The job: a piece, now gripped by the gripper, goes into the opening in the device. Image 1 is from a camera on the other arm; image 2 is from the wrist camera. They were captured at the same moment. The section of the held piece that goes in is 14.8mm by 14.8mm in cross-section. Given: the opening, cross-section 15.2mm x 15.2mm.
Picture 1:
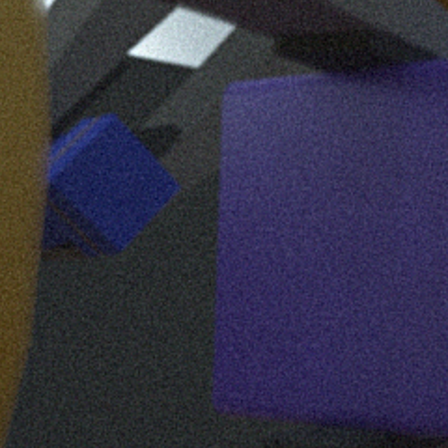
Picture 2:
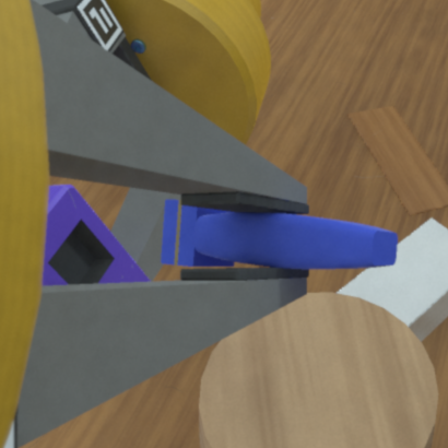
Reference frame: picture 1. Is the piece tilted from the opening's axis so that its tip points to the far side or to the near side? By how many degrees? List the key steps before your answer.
Tip at (118, 183)
10 mm back along its center line: (83, 188)
If it were straight, that would be at (76, 186)
The difference has a component of 6.7 px to the far side
At about 6.14 px/mm, that's 6.7 / 6.14 = 1.1 mm
Its back end leans asin(1.1 / 10) = 6° that way, so its tip points to the near side
Final answer: 6° to the near side

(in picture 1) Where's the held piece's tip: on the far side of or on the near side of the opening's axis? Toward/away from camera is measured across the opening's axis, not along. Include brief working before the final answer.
Picture 1: tip at (118, 183), opening at (291, 214)
Picture 2: tip at (184, 232), opening at (83, 260)
Let g be the gap along the axis, d the offset away from picture 1's camera, and s the offset downward in picture 1
s ≈ -5.2 mm
In picture 1 it looks 24.1 mm out along the axis: 0.69 g - 0.73 d - 0.02 s = 24.1
In picture 2 it looks -6.0 mm across the axis (down is positive): 0.64 d + 0.77 s = -6.0
Solving: g = 31.5 mm, d = -3.1 mm
Final answer: Near side

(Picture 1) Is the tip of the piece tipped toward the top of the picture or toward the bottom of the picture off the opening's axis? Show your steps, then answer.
Tip at (118, 183)
10 mm back along its center line: (83, 188)
If it were straight, that would be at (76, 186)
The difference has a component of 2.7 px toward the bottom of the picture
At about 6.58 px/mm, that's 2.7 / 6.58 = 0.4 mm
Its back end leans asin(0.4 / 10) = 2° that way, so its tip points toward the top of the picture
Final answer: Up
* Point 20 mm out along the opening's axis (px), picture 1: (192, 216)
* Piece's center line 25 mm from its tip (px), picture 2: (272, 239)
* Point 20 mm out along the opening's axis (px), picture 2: (147, 258)
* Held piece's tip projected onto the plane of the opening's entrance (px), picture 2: (79, 237)
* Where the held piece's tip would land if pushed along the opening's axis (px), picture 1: (271, 176)

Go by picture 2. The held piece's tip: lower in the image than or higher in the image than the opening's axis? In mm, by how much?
6.0 mm higher

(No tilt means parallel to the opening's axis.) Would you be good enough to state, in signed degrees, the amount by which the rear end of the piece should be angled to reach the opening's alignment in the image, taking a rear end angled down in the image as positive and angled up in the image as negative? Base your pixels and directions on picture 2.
-6°

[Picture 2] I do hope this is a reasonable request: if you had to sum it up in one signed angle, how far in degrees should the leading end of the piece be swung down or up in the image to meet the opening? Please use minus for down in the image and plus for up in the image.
-6°
